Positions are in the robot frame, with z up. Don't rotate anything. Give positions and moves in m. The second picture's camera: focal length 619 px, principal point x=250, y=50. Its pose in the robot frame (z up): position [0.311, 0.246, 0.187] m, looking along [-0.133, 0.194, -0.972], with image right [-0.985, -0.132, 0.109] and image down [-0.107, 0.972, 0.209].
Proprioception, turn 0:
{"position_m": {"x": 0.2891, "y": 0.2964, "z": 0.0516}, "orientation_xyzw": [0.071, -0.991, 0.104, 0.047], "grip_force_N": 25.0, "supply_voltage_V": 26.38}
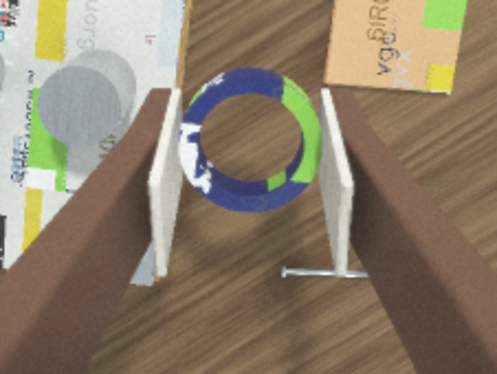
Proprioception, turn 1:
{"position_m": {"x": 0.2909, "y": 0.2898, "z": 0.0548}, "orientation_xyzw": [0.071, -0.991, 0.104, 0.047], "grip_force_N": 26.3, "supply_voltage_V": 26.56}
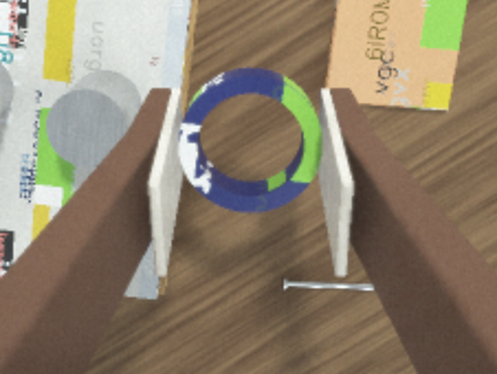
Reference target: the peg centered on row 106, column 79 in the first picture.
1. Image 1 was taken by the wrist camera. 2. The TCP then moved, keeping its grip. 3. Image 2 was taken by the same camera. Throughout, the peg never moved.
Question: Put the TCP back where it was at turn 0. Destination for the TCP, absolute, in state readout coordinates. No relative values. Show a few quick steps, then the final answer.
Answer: Now at {"x": 0.2909, "y": 0.2898, "z": 0.0548}
Move by {"x": -0.0018, "y": 0.0066, "z": -0.0032}
x: 0.2909 - 0.0018 = 0.2891
y: 0.2898 + 0.0066 = 0.2964
z: 0.0548 - 0.0032 = 0.0516
Answer: {"x": 0.2891, "y": 0.2964, "z": 0.0516}
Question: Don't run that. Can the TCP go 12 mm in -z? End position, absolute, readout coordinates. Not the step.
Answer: {"x": 0.2909, "y": 0.2898, "z": 0.0428}
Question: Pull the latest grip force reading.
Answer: 26.3 N
